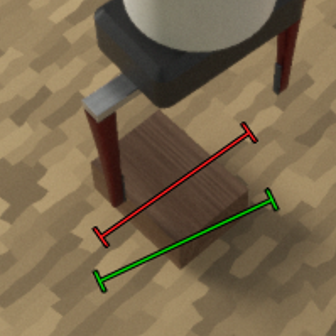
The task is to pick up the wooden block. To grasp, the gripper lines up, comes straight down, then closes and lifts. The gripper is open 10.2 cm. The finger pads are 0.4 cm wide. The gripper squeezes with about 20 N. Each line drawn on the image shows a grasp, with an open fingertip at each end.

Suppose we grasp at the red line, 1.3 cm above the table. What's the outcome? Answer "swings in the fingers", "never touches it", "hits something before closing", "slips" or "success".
success
